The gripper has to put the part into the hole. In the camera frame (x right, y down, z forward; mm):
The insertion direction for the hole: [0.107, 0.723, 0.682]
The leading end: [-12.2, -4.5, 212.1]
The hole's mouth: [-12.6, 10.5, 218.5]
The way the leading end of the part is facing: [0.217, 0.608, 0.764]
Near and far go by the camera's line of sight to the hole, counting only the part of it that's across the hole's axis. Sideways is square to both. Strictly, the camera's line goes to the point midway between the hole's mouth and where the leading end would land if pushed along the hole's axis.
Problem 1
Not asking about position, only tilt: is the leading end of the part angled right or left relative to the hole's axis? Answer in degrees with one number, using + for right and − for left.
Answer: 8
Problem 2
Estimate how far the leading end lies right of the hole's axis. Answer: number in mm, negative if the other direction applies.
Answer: 3.0
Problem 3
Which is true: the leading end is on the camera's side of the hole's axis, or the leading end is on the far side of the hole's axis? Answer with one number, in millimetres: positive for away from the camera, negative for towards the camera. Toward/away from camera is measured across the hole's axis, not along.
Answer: 5.1
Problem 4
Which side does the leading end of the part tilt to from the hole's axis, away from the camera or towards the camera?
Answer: Away
